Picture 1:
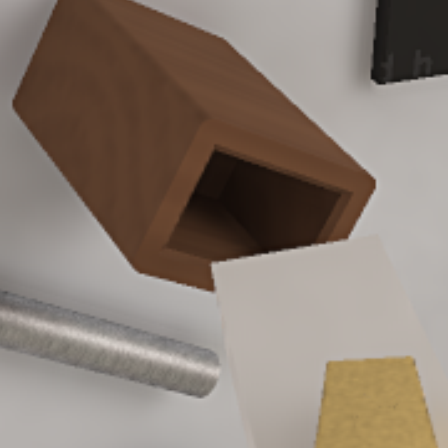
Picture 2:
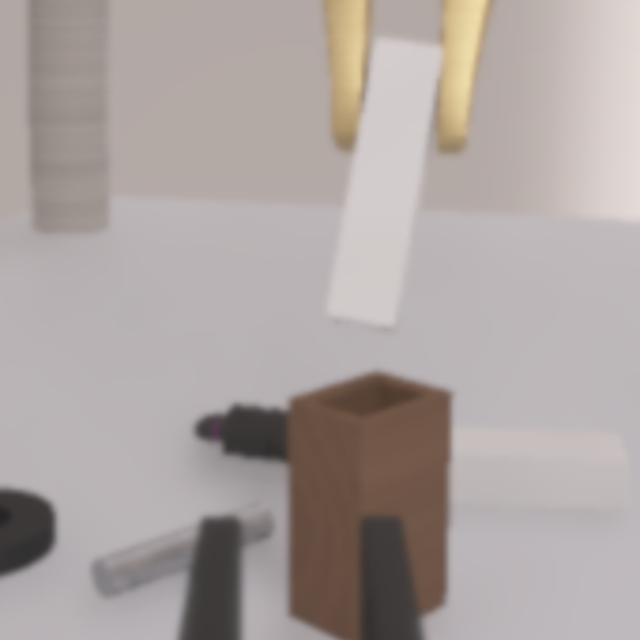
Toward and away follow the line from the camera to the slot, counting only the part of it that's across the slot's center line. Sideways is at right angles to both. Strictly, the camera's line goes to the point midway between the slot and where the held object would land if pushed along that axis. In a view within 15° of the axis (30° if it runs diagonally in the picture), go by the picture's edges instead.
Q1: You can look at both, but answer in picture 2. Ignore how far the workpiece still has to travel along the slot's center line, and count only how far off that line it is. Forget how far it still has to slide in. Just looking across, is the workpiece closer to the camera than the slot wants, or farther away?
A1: farther away
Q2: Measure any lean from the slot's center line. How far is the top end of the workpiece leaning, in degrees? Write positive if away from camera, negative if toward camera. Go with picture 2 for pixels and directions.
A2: +16.0°
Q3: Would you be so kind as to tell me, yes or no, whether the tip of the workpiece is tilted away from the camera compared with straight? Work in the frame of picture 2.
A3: No
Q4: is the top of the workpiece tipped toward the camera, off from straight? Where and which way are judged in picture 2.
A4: no
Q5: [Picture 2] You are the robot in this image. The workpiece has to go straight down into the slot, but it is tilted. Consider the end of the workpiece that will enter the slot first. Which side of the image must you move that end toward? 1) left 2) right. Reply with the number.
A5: 2
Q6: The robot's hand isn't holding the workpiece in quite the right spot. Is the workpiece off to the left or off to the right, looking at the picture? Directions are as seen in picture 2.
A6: It's off to the left.
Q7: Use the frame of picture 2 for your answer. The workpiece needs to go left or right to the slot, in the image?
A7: Right
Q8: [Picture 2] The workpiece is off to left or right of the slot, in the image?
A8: Left
